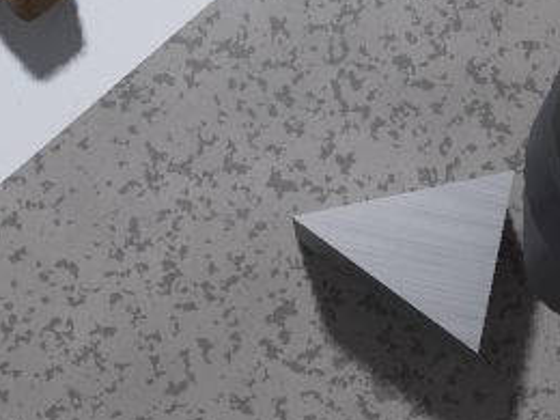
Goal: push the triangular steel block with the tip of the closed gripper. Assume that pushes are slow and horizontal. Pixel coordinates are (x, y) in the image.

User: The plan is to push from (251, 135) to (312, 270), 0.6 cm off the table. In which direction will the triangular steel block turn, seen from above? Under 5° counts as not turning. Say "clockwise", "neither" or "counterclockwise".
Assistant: counterclockwise
